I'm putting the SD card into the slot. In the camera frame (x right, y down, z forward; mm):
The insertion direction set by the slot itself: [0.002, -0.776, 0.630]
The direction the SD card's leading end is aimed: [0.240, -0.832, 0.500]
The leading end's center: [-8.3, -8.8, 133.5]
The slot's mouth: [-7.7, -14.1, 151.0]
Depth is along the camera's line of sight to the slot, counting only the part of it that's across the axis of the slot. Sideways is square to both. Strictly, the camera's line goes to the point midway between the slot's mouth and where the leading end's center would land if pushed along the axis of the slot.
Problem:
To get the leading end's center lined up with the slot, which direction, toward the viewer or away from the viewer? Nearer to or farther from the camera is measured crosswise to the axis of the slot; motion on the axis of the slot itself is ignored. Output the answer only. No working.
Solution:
away

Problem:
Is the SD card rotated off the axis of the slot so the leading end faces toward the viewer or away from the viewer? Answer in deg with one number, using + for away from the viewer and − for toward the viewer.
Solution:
-9

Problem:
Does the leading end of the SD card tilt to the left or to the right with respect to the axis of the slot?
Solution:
right

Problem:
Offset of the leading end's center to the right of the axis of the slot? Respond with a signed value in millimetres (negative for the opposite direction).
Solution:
-1.4
